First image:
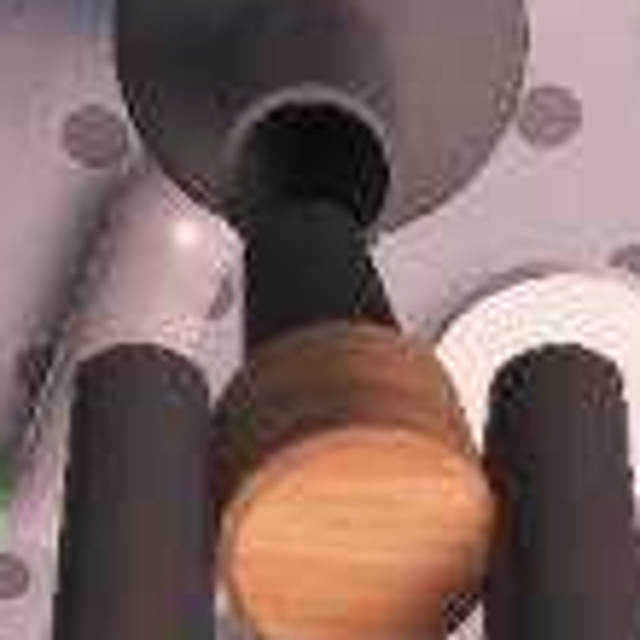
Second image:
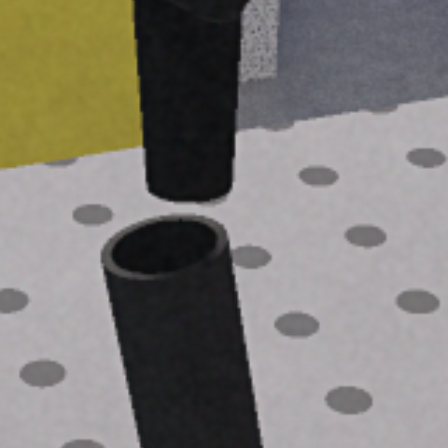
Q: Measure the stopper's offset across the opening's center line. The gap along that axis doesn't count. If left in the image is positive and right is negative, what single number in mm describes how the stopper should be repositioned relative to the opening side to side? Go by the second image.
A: +4.3 mm
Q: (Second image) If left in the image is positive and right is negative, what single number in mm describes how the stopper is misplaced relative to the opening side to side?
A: -4.3 mm
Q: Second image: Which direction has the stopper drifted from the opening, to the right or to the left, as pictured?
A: It has drifted to the right.
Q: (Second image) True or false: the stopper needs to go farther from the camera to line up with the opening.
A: True
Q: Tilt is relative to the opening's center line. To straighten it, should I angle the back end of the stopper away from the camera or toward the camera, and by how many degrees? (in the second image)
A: Toward the camera, 3 degrees
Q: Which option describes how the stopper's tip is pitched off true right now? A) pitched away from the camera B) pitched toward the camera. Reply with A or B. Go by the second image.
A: B
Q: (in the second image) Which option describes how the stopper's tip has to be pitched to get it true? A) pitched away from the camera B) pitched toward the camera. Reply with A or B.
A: A
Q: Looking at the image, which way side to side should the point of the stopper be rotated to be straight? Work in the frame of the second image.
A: Right
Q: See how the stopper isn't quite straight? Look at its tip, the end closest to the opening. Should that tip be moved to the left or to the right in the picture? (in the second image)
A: Right
